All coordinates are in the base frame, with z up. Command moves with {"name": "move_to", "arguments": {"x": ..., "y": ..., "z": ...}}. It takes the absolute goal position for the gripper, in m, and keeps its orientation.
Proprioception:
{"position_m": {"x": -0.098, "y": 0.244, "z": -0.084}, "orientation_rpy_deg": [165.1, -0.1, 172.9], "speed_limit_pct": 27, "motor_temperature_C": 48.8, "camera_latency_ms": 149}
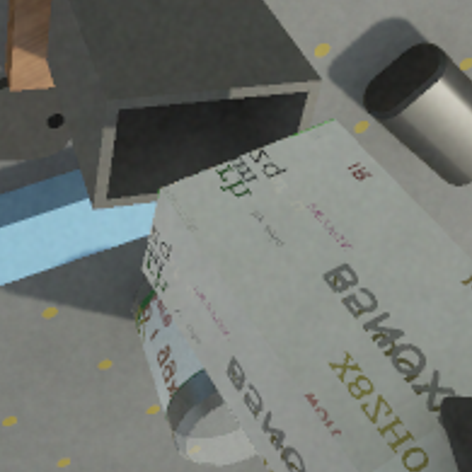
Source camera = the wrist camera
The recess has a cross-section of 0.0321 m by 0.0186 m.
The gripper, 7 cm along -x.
{"name": "move_to", "arguments": {"x": -0.168, "y": 0.244, "z": -0.084}}
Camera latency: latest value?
149 ms
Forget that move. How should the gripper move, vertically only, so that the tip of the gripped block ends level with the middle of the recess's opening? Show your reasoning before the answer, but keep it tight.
Now at {"x": -0.098, "y": 0.244, "z": -0.084}
Move by {"x": 0.000, "y": 0.000, "z": -0.015}
x: -0.098 + 0.000 = -0.098
y: 0.244 + 0.000 = 0.244
z: -0.084 - 0.015 = -0.099
Answer: {"name": "move_to", "arguments": {"x": -0.098, "y": 0.244, "z": -0.099}}
